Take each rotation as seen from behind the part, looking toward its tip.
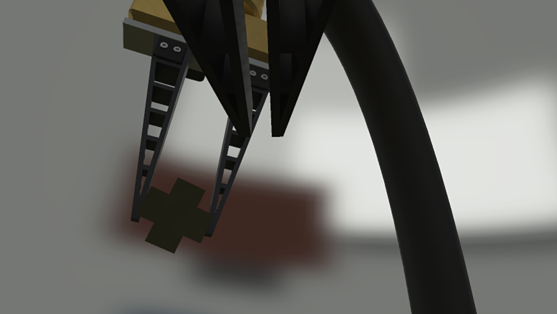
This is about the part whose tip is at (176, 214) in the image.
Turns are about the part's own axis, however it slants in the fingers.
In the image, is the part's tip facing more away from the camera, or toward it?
toward

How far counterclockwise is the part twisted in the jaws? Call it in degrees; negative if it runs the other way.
+12
